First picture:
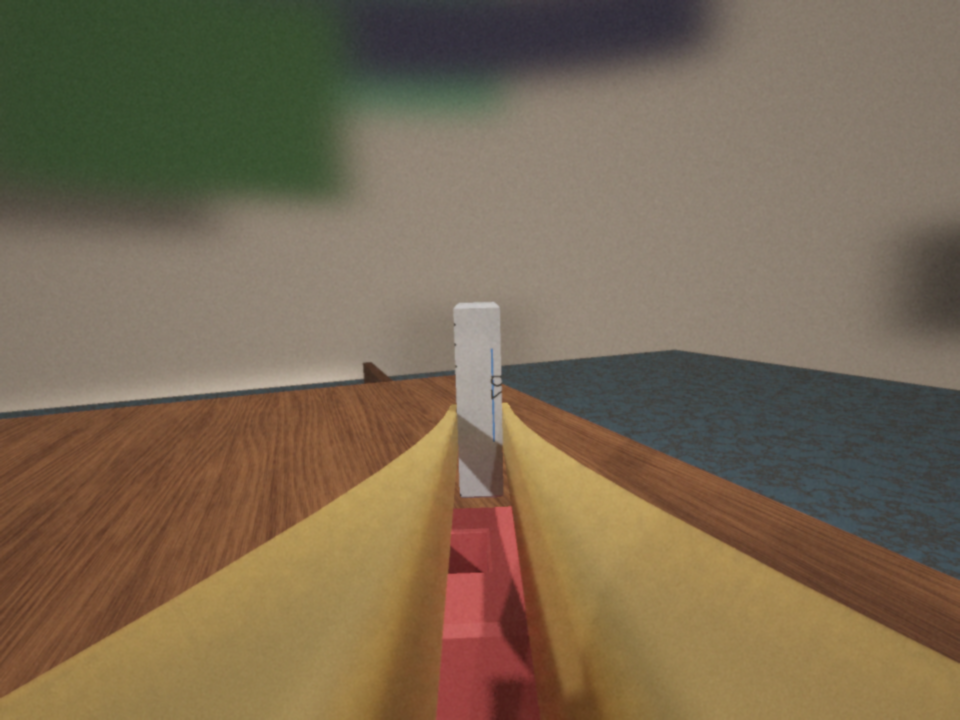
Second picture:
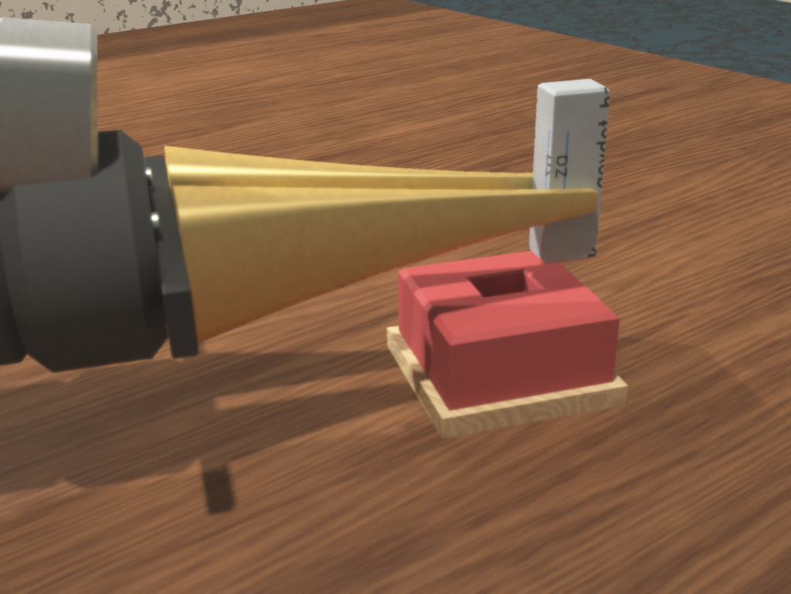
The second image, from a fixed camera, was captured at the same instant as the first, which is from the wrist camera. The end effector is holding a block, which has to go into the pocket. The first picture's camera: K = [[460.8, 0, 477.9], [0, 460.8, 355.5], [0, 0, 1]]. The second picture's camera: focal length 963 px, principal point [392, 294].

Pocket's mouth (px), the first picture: [460, 549]
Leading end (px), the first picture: [481, 486]
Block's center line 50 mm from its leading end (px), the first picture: [476, 305]
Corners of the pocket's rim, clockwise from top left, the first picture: [436, 531], [486, 529], [489, 570], [431, 572]
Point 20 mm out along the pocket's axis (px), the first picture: [458, 472]
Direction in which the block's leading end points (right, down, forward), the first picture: [0.03, 0.99, 0.14]
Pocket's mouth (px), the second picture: [504, 282]
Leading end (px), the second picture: [561, 254]
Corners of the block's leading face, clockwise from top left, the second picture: [532, 251], [577, 245], [591, 258], [545, 264]
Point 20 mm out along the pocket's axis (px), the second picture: [507, 221]
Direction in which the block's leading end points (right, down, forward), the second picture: [0.01, 0.89, 0.45]
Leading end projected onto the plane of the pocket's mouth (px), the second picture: [559, 283]
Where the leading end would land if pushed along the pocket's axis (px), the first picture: [482, 518]
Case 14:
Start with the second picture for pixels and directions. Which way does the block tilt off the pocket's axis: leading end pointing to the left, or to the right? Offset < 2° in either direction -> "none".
none
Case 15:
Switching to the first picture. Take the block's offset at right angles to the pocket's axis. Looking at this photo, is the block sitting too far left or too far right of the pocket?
It's sitting too far right.
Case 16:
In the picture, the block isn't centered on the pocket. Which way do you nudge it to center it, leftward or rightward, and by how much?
Leftward, 5.9 mm
